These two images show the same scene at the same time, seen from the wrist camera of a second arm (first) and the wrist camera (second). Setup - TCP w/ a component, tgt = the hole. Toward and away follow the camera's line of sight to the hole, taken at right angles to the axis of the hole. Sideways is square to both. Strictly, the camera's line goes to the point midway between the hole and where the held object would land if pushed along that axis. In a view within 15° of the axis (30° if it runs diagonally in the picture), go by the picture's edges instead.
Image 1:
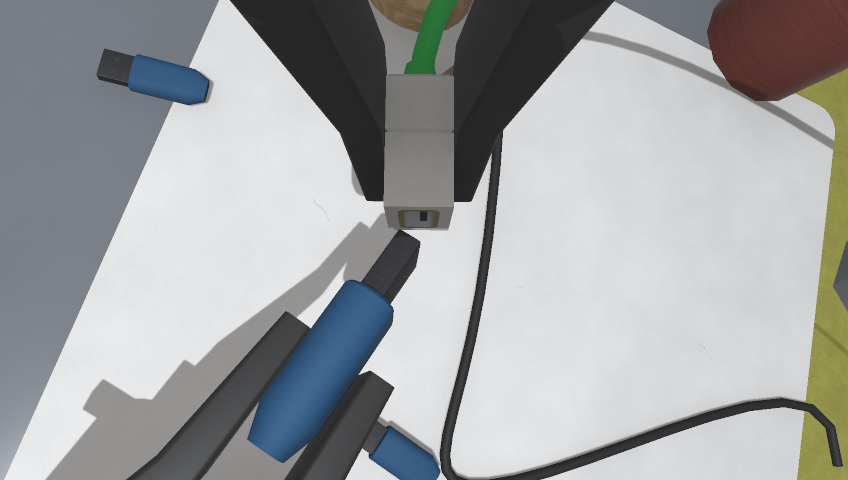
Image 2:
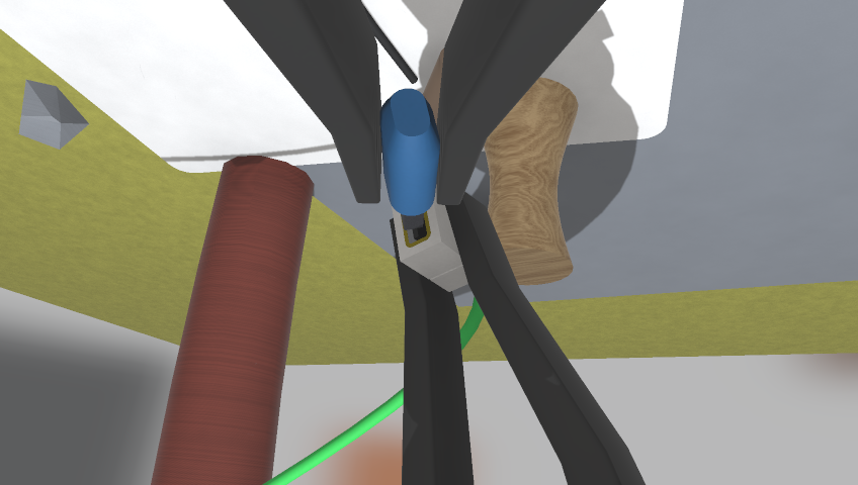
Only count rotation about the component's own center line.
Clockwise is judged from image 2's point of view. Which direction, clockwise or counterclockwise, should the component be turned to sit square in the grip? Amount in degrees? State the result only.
Clockwise, 13°
